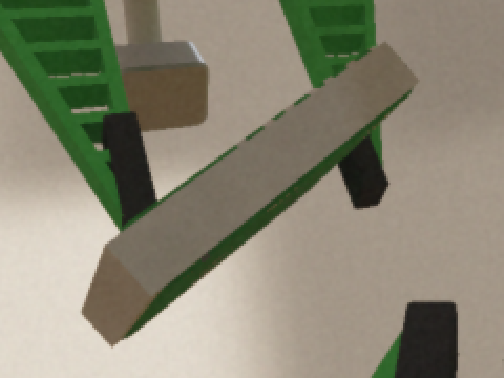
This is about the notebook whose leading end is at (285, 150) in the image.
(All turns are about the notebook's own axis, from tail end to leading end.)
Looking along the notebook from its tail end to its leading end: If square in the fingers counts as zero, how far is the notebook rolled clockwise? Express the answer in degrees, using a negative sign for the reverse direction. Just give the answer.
29
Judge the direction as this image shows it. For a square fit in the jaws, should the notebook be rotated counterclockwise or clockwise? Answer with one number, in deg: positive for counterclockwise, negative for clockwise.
-29
